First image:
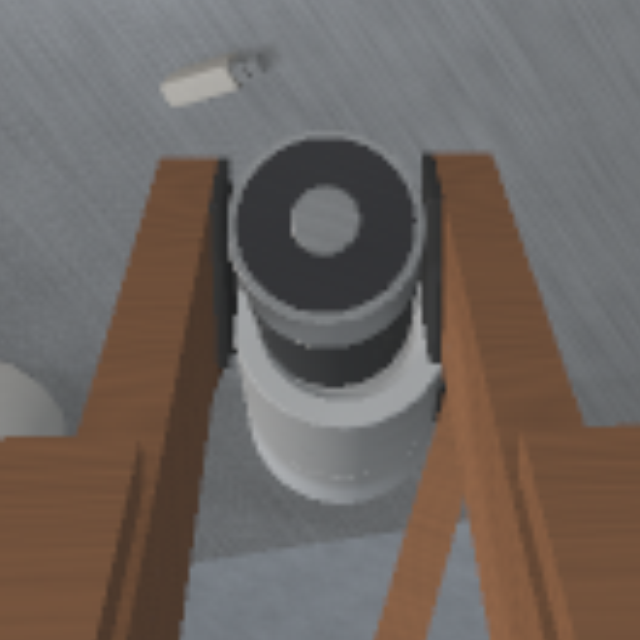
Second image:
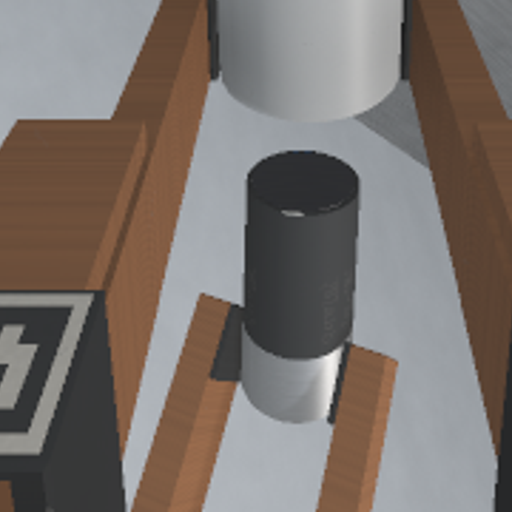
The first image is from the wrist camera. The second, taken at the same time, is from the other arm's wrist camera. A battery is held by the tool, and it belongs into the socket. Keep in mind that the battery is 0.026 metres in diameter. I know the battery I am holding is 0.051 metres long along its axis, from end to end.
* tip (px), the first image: [334, 307]
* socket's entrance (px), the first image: [342, 316]
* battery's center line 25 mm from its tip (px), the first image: [330, 269]
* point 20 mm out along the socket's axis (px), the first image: [342, 271]
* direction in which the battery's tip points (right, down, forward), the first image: [0.03, 0.44, 0.90]
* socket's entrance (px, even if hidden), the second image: [309, 65]
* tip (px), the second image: [303, 179]
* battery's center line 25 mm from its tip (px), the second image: [299, 279]
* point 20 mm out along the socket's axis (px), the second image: [309, 138]
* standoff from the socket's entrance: 24.5 mm
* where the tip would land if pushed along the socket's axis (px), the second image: [303, 87]
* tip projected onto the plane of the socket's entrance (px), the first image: [335, 360]
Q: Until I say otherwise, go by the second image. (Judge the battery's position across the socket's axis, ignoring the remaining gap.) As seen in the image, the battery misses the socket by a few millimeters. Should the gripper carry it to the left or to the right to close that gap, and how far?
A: To the right, 1.5 mm
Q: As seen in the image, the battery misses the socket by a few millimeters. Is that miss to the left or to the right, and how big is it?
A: To the left, 1.5 mm
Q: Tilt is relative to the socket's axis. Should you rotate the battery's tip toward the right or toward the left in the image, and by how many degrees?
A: Toward the left, 2°
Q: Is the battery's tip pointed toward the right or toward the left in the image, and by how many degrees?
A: Toward the right, 2°
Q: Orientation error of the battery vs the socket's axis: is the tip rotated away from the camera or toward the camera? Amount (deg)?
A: away, 10 degrees
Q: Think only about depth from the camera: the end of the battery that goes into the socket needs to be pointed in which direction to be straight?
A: Toward the camera
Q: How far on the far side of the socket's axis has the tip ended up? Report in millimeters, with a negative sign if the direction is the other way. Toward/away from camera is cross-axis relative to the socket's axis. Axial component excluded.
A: -8.3
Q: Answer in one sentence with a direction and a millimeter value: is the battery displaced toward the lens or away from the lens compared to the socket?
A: It is displaced 8.3 mm toward the lens.
